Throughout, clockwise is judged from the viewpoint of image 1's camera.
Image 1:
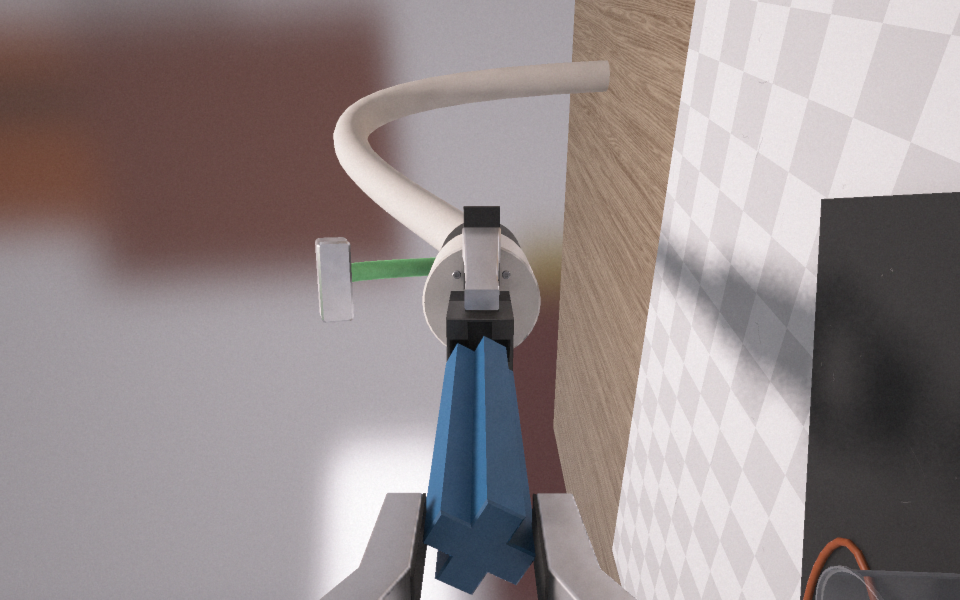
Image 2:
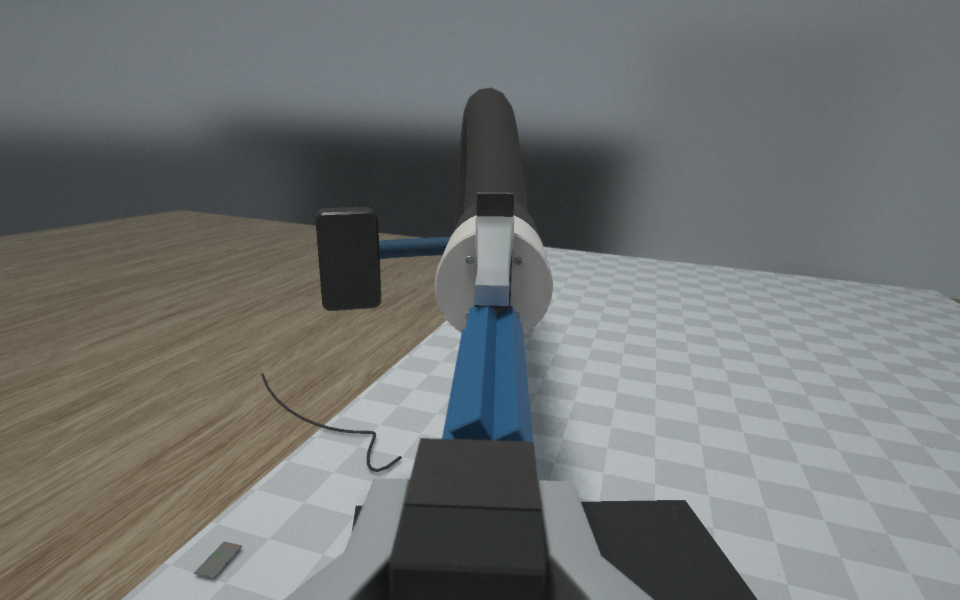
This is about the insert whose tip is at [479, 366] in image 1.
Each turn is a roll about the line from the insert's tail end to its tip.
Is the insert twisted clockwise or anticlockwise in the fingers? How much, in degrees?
Clockwise, 29°
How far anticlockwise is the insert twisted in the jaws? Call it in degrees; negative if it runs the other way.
-29
